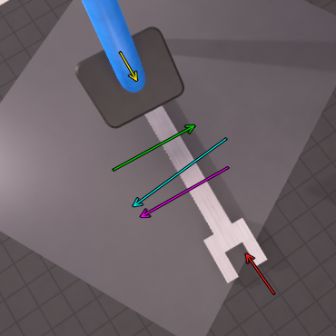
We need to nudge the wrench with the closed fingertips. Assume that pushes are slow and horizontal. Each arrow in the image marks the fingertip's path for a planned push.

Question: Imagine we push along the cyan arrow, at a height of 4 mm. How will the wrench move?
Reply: It slides, and turns counterclockwise by about 40° (seen from above).
